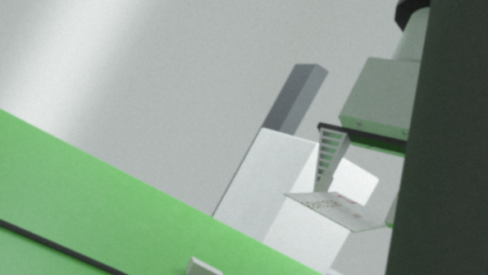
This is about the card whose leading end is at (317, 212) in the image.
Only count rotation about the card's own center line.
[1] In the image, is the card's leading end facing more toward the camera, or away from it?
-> Toward

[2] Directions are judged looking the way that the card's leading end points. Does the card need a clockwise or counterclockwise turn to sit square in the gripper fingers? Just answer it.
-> Clockwise
